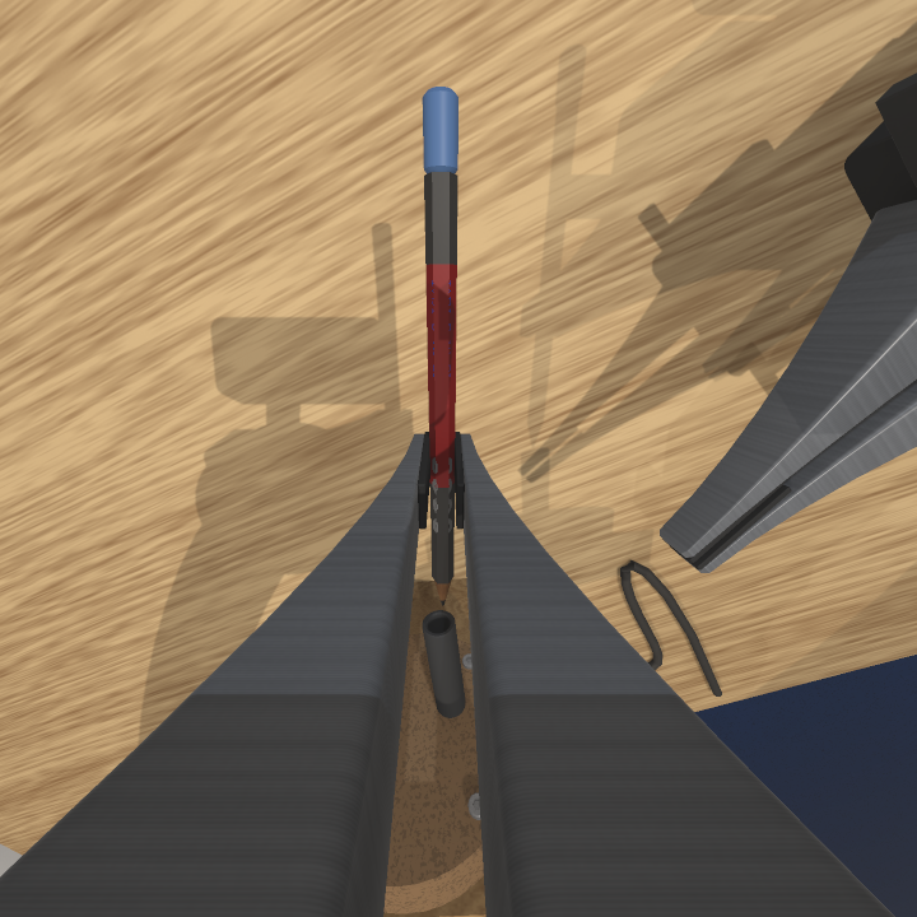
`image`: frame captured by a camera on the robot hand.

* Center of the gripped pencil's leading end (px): [443, 605]
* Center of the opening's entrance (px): [438, 622]
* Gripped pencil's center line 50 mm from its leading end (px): [442, 486]
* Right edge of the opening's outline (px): [449, 620]
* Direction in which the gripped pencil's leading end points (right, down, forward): [0.00, 0.91, 0.41]
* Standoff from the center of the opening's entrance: 3.2 mm
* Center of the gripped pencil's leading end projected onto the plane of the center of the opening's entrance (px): [443, 611]

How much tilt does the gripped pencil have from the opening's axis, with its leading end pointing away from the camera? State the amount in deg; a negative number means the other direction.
1

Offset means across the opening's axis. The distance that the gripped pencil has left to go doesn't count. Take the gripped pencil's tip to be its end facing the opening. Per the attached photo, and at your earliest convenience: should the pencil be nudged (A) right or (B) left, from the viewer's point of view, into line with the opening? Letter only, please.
B

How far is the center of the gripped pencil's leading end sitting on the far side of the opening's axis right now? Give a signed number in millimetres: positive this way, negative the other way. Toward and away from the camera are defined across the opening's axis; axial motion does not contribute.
4.6

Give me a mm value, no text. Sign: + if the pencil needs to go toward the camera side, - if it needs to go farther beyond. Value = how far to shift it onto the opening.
4.6

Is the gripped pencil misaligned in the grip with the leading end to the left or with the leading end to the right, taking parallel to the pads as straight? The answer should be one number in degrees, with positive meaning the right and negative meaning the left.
0

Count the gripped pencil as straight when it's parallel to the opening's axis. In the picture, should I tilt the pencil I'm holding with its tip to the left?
No

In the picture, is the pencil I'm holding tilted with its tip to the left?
Yes
